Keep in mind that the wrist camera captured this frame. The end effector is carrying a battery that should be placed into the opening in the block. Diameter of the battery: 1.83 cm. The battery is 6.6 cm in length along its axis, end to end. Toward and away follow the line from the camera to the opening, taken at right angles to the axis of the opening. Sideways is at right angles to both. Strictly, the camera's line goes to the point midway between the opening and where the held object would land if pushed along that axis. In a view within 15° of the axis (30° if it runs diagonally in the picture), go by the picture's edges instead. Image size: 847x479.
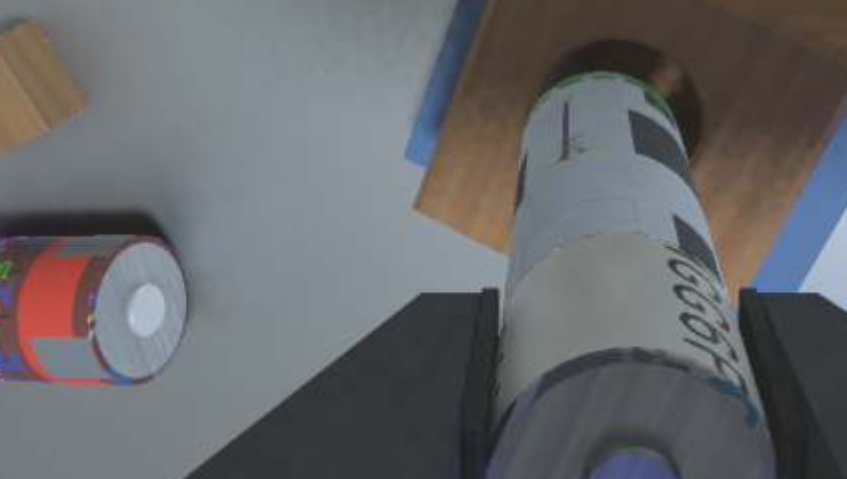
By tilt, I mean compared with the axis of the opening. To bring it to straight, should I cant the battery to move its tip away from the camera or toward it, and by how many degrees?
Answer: Tip toward the camera, 15°
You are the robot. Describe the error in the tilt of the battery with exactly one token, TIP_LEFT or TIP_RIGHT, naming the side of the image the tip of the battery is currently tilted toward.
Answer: TIP_LEFT
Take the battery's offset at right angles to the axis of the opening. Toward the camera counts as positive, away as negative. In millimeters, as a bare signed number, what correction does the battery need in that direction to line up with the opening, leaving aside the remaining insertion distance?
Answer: 1.5
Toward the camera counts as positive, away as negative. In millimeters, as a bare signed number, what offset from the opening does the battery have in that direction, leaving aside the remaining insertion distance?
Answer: -1.5
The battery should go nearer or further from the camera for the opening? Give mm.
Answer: Nearer, 1.5 mm.
